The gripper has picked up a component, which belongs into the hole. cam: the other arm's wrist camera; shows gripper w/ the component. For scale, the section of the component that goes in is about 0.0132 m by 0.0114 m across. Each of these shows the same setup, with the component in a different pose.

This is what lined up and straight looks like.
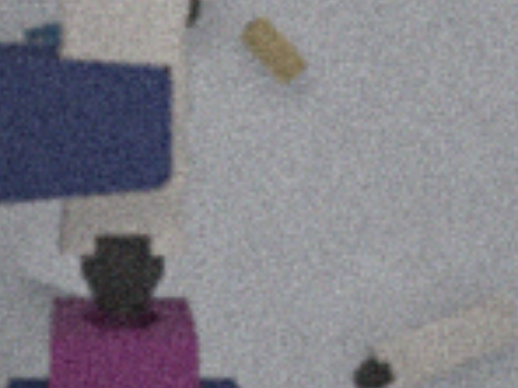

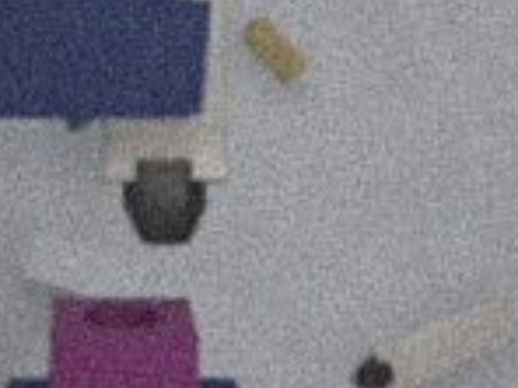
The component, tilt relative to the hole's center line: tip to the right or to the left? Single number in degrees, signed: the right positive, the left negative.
1

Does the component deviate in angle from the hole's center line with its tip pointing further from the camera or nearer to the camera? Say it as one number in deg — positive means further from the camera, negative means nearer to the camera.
-17

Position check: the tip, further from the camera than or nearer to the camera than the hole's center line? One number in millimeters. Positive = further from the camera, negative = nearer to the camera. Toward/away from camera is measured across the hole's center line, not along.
0.7

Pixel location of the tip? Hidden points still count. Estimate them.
(165, 245)

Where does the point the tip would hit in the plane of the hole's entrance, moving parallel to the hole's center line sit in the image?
(164, 316)

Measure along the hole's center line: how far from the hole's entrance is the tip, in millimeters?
11.4 mm

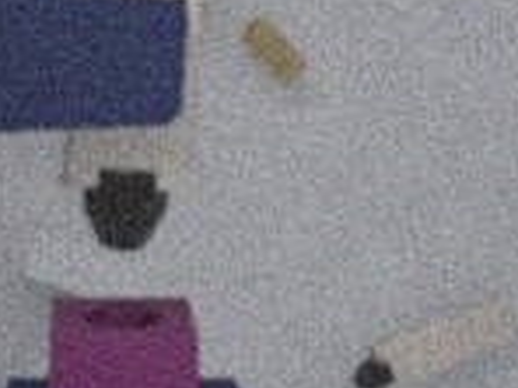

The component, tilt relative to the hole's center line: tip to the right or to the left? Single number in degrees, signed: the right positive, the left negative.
-3

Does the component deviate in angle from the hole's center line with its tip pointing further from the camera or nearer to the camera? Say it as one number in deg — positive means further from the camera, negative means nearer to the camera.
3

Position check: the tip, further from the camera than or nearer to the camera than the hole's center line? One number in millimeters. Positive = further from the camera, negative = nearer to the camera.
-1.8

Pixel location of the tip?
(122, 244)

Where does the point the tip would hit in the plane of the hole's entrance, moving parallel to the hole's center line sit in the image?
(122, 320)

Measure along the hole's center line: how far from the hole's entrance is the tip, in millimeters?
12.1 mm

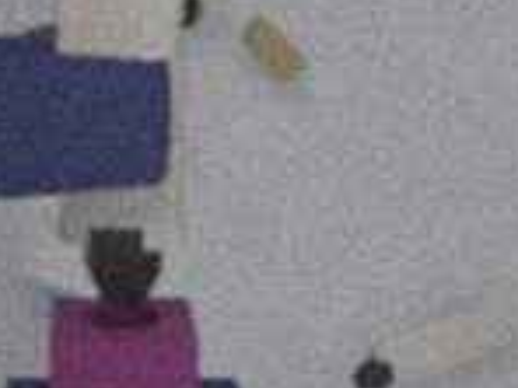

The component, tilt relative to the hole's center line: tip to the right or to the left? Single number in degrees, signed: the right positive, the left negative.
1

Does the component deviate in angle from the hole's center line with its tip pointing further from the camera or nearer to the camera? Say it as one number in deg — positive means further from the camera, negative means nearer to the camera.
1

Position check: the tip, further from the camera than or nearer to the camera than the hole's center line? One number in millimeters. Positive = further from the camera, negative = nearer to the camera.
2.0

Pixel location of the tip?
(123, 301)

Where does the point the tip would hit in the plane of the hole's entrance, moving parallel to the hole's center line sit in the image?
(123, 313)

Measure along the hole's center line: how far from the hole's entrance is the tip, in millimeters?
1.9 mm

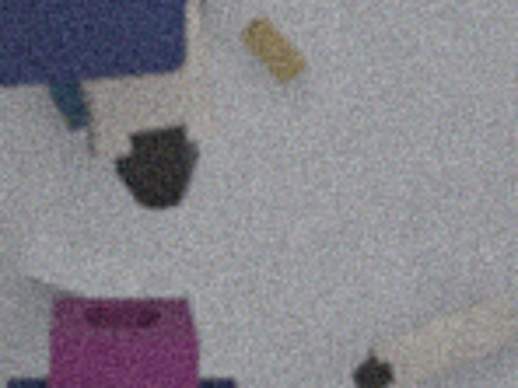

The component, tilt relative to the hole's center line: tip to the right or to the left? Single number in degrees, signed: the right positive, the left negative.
8

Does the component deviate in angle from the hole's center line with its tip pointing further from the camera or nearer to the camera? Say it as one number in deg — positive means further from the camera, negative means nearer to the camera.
6

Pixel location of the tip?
(163, 202)

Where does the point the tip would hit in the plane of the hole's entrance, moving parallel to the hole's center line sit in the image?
(162, 317)

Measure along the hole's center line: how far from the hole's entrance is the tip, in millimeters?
18.2 mm

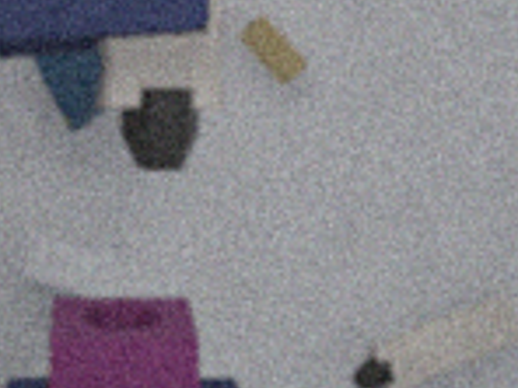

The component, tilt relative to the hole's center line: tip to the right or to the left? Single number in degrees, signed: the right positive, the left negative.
0

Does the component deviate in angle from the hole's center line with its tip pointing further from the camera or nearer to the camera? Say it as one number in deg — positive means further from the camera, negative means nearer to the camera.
-11

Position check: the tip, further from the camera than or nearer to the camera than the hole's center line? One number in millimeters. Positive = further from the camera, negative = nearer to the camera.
7.0

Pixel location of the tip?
(160, 170)

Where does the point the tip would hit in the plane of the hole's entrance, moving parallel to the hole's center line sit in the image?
(159, 303)

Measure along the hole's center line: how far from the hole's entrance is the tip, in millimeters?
21.9 mm

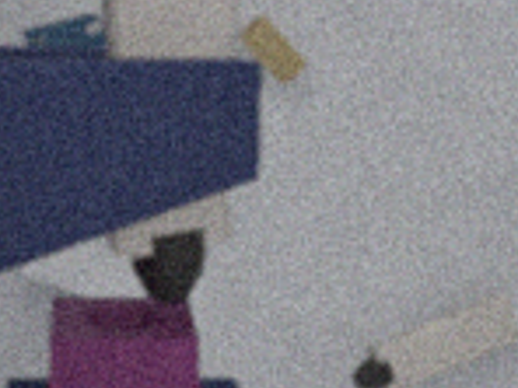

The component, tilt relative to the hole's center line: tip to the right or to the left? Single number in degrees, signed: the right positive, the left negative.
1

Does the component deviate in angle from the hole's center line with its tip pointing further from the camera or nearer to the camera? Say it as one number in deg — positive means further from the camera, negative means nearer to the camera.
13

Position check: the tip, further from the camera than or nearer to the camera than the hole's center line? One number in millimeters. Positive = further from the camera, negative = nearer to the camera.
8.4

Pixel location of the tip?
(169, 292)

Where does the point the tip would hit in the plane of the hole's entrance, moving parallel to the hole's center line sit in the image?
(169, 301)

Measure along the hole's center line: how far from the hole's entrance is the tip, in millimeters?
1.4 mm

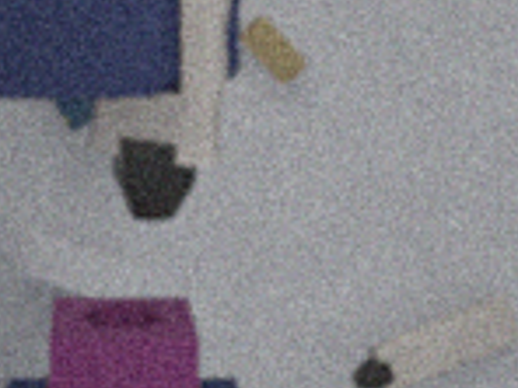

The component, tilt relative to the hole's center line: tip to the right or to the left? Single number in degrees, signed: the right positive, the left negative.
-3

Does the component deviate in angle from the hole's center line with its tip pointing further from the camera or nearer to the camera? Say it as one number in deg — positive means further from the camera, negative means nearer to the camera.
6

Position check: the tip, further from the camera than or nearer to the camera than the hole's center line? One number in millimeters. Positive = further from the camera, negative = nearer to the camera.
-0.3

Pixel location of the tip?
(151, 214)

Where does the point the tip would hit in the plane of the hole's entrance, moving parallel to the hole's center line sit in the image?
(150, 318)

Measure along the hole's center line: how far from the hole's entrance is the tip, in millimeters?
16.4 mm
